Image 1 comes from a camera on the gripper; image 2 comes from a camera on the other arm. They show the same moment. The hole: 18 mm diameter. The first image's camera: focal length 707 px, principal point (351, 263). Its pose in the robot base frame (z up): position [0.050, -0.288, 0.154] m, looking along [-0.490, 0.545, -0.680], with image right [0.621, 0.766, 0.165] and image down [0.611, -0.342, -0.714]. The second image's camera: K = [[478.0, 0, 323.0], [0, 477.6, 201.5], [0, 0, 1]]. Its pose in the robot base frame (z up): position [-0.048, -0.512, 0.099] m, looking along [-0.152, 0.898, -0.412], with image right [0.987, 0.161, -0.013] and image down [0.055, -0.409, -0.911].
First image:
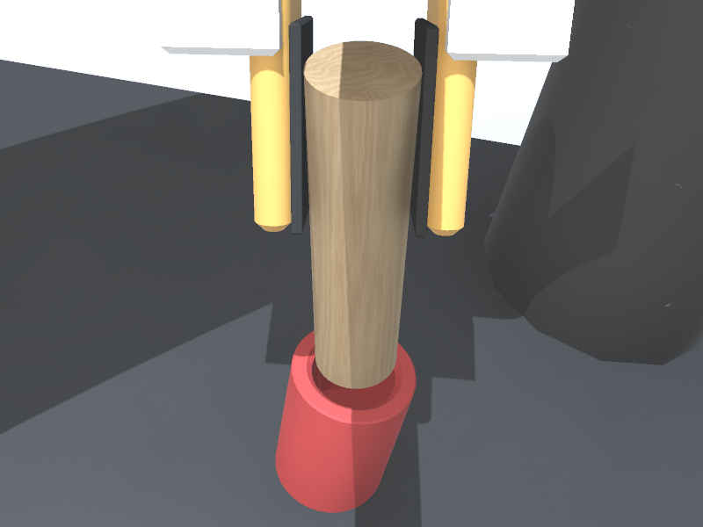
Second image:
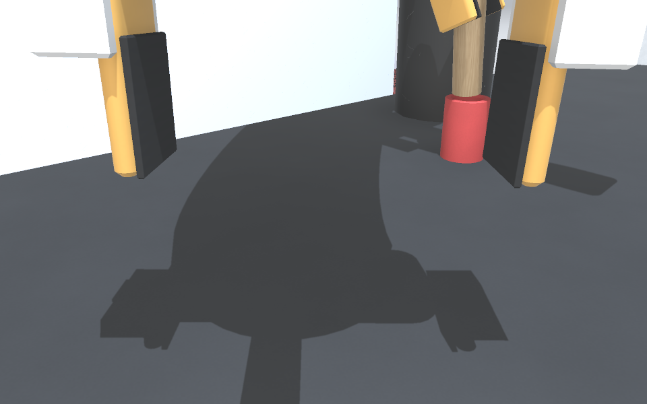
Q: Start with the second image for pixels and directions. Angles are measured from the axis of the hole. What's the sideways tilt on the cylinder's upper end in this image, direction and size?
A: Left, 4°
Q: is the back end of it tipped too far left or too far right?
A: left
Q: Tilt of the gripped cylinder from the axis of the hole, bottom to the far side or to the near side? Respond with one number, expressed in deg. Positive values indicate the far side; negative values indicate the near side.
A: +8
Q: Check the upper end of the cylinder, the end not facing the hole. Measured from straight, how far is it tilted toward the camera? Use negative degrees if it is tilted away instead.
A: 8°
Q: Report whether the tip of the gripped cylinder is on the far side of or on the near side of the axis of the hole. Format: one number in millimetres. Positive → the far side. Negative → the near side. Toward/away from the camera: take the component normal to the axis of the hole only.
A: +0.3
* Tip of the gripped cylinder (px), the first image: (355, 355)
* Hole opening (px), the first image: (354, 369)
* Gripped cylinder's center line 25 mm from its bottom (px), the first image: (357, 270)
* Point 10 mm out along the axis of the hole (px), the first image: (363, 338)
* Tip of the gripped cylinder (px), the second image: (466, 92)
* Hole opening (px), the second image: (468, 97)
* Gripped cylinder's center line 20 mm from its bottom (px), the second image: (467, 58)
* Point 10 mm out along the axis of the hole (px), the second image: (469, 80)
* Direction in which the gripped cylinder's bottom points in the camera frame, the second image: [0.11, 0.85, 0.51]
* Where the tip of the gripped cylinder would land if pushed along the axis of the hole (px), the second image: (466, 97)
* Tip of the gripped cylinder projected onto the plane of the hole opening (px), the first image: (353, 364)
